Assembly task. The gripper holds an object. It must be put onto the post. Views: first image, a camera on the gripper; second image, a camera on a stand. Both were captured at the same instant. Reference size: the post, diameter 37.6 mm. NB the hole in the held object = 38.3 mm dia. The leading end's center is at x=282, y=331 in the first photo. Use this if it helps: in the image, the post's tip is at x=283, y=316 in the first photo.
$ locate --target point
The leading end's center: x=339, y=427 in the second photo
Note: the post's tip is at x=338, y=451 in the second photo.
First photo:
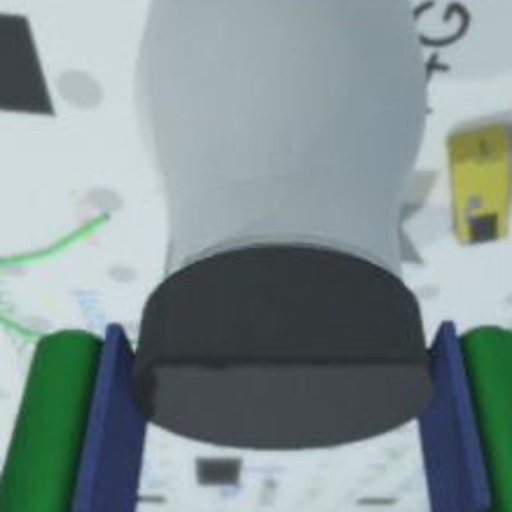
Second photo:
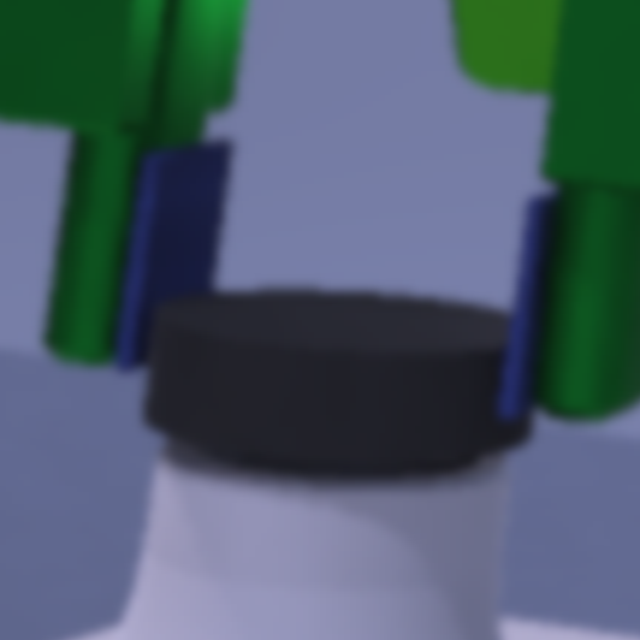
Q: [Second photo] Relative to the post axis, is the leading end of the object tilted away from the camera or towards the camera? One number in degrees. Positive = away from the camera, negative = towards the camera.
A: 0
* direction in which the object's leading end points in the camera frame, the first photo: [-0.02, -0.85, 0.53]
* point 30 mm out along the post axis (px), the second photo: x=373, y=180
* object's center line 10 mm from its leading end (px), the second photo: x=351, y=336
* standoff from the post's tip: 3 mm
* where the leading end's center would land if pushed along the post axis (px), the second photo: x=336, y=451
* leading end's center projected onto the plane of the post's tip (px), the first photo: x=282, y=316

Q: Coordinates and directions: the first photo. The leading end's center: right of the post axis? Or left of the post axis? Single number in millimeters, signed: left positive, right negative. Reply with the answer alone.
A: 0
